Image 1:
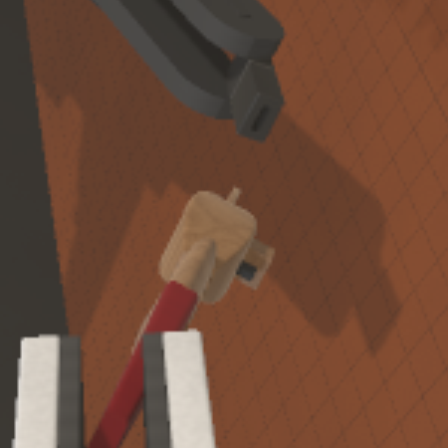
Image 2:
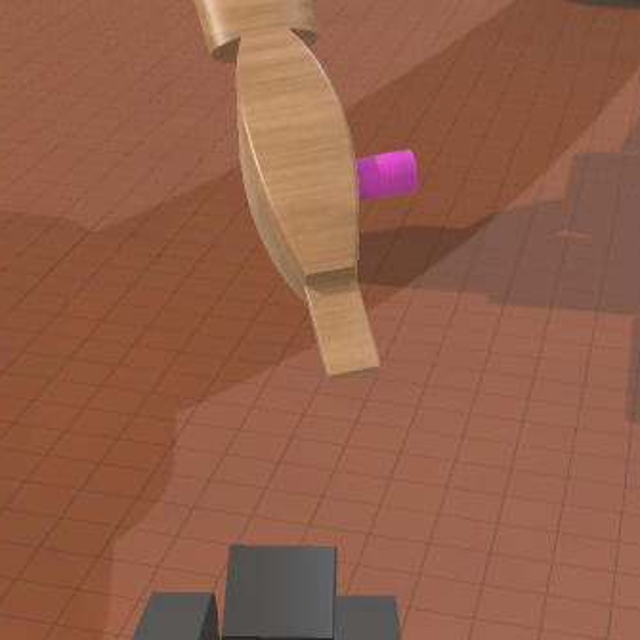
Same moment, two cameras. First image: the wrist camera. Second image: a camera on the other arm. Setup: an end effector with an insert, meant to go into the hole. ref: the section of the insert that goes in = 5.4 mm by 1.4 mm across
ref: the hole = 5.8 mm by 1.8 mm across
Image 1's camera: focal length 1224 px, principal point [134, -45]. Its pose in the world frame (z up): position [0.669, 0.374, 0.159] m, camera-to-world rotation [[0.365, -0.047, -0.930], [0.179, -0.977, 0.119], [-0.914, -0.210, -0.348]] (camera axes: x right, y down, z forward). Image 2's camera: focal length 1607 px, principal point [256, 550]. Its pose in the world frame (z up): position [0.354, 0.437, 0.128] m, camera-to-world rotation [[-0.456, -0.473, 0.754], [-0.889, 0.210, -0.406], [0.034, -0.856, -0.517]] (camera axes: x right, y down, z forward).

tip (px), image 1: [231, 202]
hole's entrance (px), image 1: [261, 118]
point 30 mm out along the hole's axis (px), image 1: [285, 212]
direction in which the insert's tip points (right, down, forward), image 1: [0.20, -0.03, 0.98]
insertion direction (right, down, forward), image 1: [-0.04, -0.39, 0.92]
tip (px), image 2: [354, 374]
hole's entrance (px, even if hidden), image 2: [283, 565]
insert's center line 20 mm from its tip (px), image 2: [311, 216]
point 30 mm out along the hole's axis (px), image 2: [294, 370]
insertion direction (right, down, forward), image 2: [-0.05, 0.68, -0.73]
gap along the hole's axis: 22 mm
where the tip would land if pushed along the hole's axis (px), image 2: [353, 518]
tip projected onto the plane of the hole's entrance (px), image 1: [218, 136]

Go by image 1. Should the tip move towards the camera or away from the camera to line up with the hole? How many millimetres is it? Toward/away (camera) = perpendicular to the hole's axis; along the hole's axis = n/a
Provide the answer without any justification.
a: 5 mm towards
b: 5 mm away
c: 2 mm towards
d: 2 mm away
c

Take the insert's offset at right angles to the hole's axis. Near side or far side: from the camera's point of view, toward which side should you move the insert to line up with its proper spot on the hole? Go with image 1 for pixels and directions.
Near side

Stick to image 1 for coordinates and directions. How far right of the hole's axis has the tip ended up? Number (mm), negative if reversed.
-8

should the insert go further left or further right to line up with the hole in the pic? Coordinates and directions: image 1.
further right

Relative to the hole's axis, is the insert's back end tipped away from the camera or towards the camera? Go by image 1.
towards

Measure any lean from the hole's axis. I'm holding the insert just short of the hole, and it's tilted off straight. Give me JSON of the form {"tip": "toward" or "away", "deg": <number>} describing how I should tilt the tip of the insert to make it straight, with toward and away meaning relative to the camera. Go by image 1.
{"tip": "toward", "deg": 23}

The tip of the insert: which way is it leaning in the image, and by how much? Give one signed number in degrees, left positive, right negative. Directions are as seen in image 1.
-9°

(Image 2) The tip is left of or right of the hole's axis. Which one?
right
